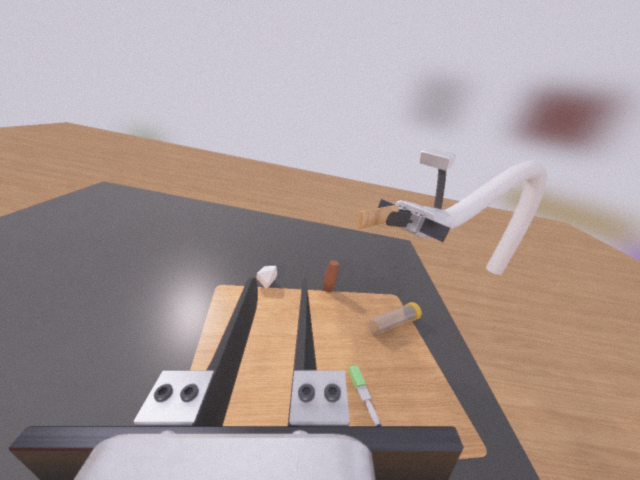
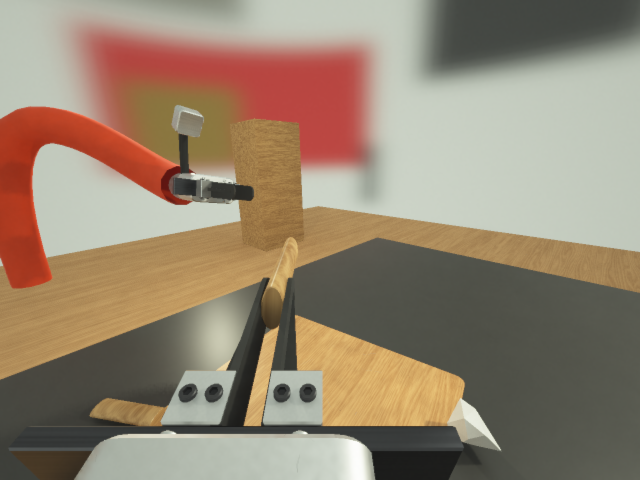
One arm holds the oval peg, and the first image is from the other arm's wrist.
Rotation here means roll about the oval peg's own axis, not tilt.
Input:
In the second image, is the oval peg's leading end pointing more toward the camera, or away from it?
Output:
Away
